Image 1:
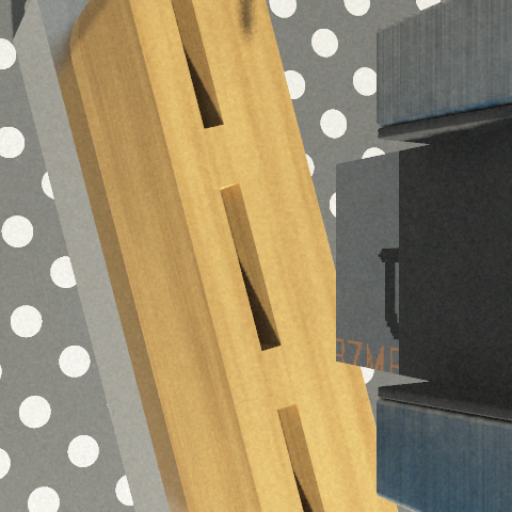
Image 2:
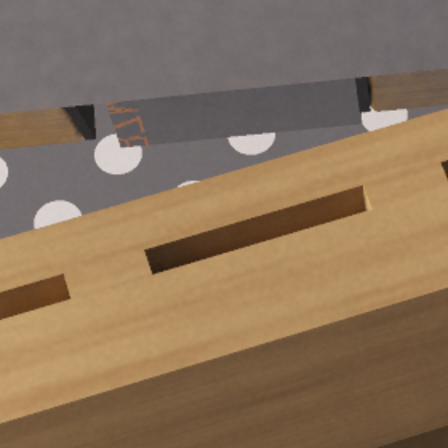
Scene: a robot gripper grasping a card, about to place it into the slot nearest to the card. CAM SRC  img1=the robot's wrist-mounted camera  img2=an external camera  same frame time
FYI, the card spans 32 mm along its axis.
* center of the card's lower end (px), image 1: (342, 262)
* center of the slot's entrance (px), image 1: (250, 266)
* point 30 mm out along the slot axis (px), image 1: (361, 253)
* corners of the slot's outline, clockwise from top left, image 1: (219, 187), (239, 182), (281, 345), (261, 351)
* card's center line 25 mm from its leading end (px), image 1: (491, 262)
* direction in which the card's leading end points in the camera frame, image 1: [-0.23, 0.00, 0.97]
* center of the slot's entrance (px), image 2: (258, 229)
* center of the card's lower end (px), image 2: (240, 127)
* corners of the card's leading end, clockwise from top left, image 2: (120, 130), (360, 106), (362, 125), (120, 149)
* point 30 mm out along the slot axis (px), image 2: (242, 76)
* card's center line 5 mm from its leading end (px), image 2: (235, 101)
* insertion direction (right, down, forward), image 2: [0.02, 0.43, 0.90]
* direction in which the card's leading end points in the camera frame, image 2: [0.07, 0.41, 0.91]
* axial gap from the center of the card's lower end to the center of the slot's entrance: 2.33 cm
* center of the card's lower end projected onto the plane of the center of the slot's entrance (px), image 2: (253, 242)
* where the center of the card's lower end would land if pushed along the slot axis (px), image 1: (260, 271)

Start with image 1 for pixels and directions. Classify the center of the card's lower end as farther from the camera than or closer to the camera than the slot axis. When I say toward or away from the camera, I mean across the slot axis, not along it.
farther

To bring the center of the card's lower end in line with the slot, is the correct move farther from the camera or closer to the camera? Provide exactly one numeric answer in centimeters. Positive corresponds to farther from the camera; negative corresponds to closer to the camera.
-0.15

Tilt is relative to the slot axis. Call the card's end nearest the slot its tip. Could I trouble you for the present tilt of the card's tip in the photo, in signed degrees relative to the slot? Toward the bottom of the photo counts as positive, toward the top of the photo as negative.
-3°

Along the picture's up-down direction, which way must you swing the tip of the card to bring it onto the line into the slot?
Downward

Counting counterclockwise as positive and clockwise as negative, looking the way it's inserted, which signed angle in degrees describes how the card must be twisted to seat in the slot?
14°

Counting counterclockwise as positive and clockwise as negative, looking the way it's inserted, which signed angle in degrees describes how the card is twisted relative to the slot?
-14°

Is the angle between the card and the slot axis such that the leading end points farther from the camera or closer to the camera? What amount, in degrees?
closer, 1 deg

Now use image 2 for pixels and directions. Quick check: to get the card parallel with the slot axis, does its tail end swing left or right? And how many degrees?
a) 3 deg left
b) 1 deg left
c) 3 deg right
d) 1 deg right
c

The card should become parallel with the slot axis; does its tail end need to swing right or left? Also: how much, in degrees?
right, 3 deg

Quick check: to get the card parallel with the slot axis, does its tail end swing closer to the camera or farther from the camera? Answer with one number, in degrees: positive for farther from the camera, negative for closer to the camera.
1
